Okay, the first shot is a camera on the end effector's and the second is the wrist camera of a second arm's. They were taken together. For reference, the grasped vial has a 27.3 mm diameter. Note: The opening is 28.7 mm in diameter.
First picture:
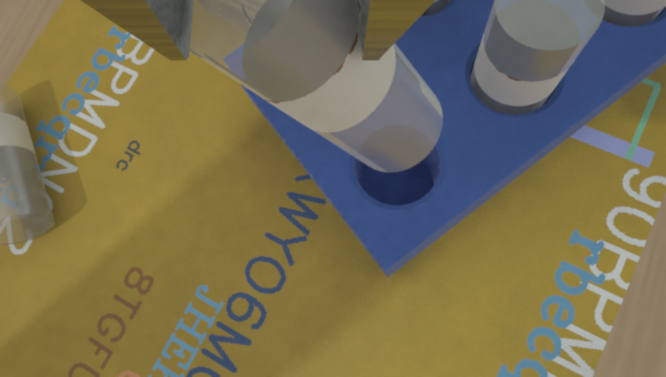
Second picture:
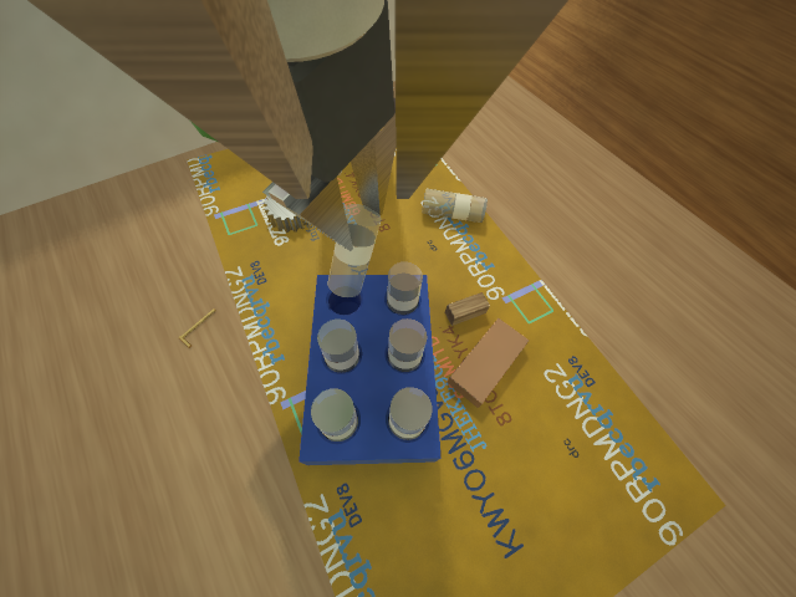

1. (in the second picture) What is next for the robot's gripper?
Swing the grasped vial's tail end 17° left and 14° toward the camera, pivoting on its bottom. Shift the grasped vial 0.0017 m left and 0.0021 m away from the camera. Then guide it straight in.
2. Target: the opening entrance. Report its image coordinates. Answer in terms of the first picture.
(396, 162)
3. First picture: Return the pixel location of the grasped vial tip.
(397, 127)
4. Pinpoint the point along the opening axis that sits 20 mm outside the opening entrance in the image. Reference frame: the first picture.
(396, 141)
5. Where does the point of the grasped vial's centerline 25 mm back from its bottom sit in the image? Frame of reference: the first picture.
(356, 91)
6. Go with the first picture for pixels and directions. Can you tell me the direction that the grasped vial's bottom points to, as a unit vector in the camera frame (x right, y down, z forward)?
[0.50, 0.24, 0.83]
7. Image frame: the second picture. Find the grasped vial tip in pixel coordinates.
(344, 286)
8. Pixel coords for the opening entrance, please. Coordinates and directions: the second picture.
(344, 299)
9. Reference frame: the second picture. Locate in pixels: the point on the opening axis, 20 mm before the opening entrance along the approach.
(342, 287)
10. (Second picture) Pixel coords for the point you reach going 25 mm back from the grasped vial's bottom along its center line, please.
(350, 262)
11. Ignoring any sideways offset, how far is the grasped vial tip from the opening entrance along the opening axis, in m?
0.0245 m
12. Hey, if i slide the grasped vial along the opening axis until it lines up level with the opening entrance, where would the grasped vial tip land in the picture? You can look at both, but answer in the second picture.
(347, 300)
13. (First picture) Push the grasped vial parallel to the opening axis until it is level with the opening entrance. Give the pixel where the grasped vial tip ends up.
(397, 154)
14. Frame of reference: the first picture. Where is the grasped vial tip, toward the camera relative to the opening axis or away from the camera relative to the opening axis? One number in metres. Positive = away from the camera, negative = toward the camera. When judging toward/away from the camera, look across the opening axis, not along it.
0.0027
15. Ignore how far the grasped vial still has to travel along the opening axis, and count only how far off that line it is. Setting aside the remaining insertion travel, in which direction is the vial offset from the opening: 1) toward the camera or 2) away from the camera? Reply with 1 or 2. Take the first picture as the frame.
2
